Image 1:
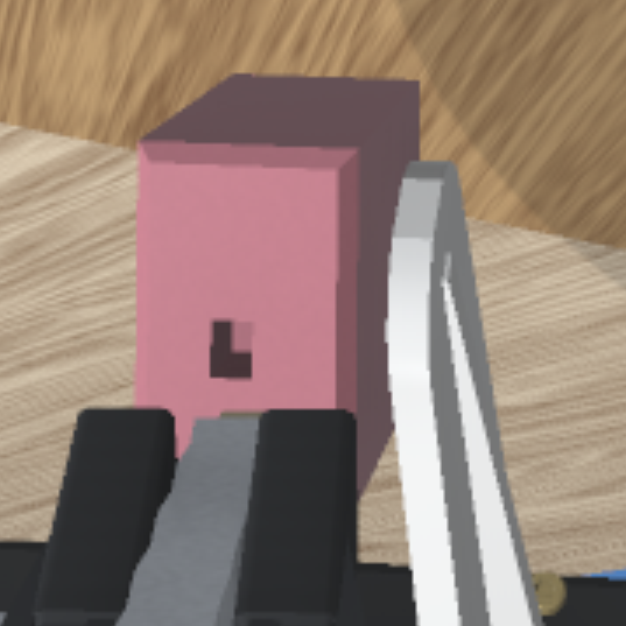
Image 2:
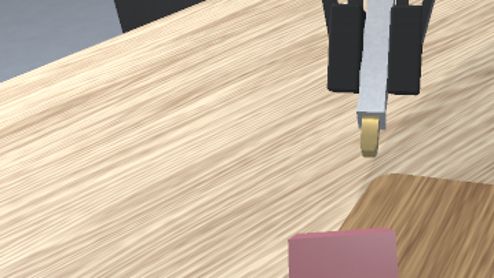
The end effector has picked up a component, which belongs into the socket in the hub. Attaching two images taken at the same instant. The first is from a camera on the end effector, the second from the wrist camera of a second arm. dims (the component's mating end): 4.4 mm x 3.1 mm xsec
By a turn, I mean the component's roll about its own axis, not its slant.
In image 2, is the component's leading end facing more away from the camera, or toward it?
Toward
